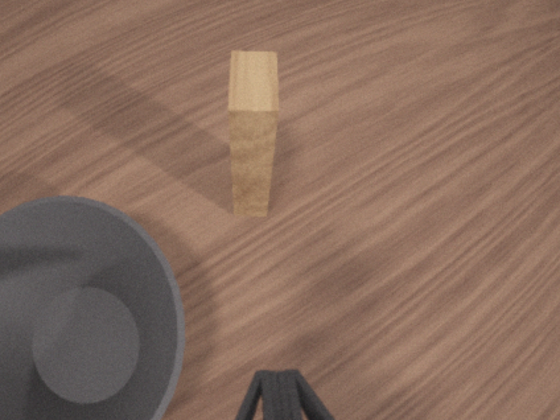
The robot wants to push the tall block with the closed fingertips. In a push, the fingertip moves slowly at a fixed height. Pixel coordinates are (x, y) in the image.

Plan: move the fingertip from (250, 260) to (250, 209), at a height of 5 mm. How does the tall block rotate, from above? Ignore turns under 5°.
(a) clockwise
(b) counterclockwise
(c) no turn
c
